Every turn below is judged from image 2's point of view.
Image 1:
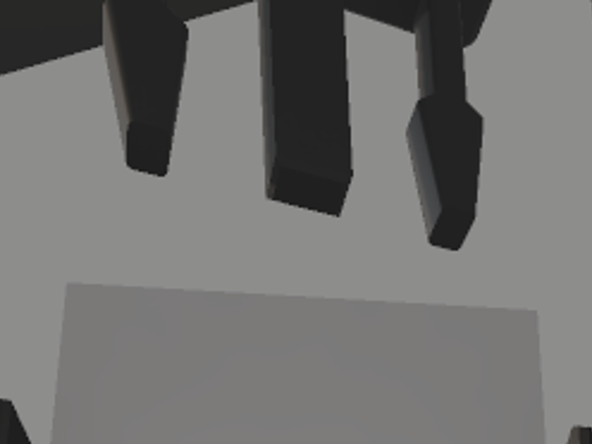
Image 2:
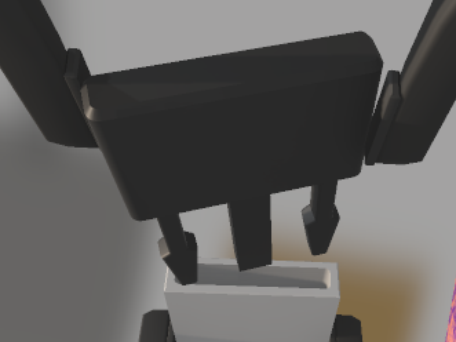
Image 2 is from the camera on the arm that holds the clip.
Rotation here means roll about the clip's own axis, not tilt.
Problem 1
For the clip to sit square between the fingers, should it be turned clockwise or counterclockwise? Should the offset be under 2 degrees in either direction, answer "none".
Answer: clockwise
